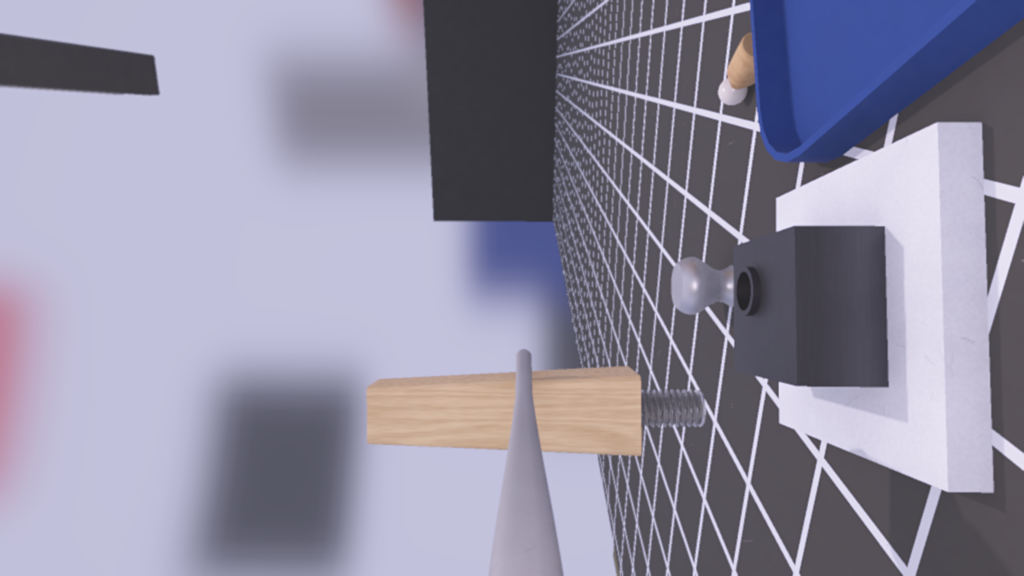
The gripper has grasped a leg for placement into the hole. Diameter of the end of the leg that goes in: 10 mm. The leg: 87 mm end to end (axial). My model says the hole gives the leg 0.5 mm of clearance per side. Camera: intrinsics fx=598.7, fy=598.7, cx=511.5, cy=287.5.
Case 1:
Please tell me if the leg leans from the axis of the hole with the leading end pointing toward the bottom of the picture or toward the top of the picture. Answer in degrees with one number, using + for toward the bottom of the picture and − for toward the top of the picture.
-1
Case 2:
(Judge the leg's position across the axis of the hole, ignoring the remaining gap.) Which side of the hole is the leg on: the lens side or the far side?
the lens side
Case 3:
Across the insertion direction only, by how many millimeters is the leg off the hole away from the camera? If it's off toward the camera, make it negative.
-3.0 mm
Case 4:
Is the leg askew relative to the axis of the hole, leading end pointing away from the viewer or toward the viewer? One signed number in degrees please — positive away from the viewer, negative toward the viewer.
0
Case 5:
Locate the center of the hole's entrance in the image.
(743, 291)
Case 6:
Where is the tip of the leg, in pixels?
(700, 408)
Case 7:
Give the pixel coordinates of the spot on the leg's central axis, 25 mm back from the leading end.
(606, 408)
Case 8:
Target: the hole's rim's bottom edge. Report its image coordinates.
(744, 310)
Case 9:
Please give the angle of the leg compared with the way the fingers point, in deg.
90
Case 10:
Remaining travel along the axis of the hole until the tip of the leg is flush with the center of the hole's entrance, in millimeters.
13.4 mm
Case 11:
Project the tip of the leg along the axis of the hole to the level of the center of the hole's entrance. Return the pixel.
(751, 408)
